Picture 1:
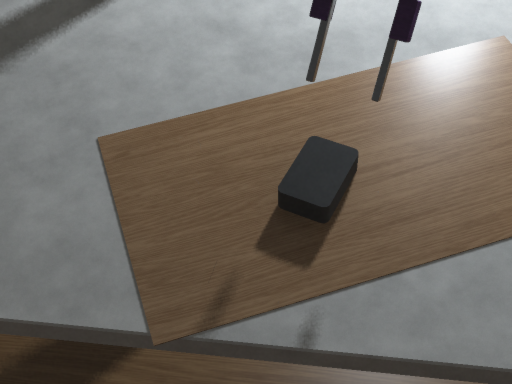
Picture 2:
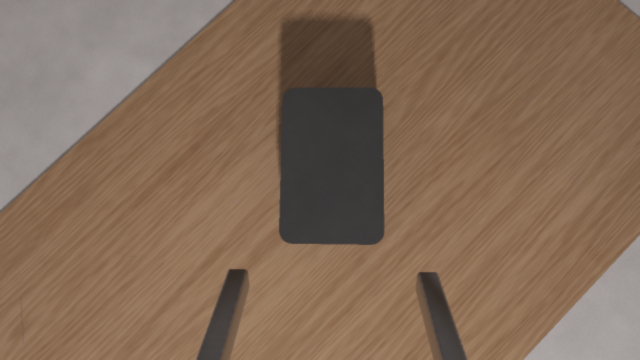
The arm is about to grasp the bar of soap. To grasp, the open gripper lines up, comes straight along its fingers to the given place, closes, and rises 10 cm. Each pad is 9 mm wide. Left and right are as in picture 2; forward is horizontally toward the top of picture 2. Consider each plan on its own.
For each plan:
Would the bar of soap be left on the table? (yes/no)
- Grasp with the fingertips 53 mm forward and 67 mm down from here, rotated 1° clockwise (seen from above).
no
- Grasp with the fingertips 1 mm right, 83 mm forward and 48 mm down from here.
yes
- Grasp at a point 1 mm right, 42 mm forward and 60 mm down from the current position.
yes
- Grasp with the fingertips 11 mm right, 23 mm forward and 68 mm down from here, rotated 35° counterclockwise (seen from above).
yes
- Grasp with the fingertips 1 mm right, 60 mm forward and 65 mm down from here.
no
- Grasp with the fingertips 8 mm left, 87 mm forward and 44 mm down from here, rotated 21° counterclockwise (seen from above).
yes
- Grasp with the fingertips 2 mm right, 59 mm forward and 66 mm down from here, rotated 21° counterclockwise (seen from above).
yes
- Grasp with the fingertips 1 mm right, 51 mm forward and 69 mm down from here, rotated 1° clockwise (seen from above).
no
